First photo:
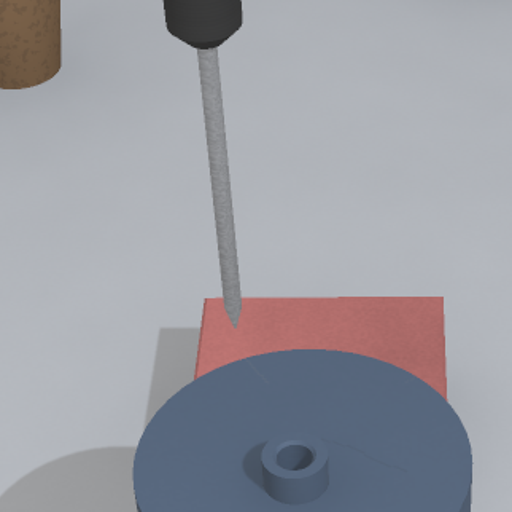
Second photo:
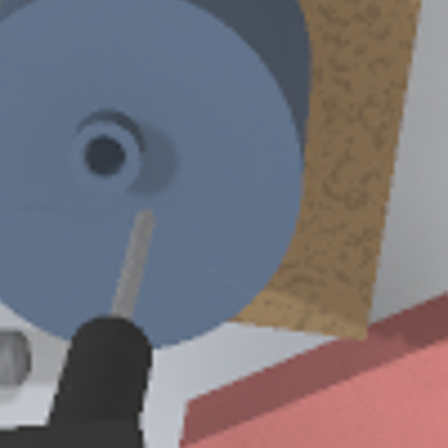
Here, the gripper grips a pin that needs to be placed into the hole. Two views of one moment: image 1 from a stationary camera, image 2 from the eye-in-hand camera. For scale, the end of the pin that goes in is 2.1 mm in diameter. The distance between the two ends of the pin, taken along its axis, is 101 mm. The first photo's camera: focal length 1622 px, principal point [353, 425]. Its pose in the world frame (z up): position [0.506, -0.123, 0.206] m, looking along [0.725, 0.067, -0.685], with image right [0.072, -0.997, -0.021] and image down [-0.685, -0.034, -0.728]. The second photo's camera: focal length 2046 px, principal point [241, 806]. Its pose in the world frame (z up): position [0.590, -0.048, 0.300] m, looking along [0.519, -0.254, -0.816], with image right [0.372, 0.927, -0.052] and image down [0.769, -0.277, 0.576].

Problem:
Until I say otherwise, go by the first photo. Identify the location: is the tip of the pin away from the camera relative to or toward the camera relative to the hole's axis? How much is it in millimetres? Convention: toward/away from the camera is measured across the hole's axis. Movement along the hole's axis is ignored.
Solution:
away, 3 mm

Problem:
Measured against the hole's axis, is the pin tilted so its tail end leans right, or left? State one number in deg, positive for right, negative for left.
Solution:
-0.3

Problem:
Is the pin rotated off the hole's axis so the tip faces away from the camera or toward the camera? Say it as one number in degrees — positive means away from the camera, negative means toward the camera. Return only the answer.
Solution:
0.1

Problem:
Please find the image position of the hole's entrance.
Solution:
[294, 455]

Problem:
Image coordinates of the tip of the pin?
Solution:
[235, 327]

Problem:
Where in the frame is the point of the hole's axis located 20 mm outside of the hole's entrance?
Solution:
[286, 331]

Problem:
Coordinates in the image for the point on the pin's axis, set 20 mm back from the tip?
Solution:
[221, 186]

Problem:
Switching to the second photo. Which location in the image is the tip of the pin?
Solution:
[148, 210]

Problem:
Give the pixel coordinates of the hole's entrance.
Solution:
[105, 158]

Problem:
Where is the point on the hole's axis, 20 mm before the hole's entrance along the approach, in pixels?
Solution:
[85, 217]

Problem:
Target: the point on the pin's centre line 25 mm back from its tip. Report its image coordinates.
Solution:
[126, 295]

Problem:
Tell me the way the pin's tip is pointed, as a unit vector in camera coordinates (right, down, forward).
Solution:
[0.05, -0.57, 0.82]

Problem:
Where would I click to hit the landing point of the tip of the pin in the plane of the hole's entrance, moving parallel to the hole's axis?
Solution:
[162, 155]

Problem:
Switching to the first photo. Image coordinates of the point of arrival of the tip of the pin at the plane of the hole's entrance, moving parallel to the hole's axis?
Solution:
[245, 442]

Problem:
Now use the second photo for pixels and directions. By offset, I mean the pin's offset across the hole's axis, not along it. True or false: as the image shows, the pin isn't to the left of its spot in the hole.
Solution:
True

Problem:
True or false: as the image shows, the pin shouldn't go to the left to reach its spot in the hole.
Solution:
False
